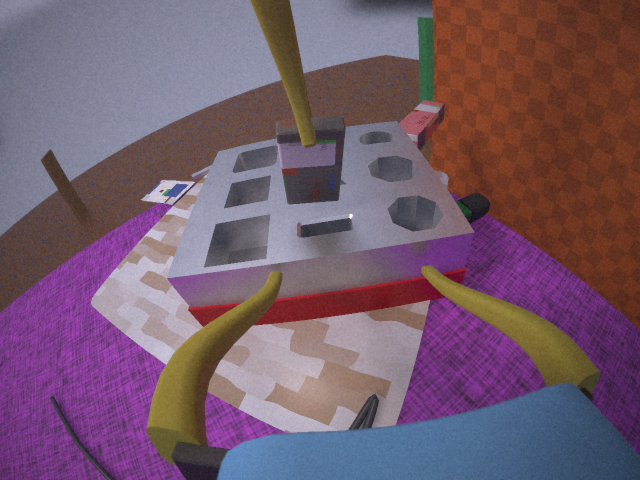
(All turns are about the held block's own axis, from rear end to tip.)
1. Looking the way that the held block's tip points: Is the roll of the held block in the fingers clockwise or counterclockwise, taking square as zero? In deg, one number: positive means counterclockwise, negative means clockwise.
3
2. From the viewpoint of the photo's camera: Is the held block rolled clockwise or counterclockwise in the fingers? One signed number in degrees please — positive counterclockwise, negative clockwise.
3
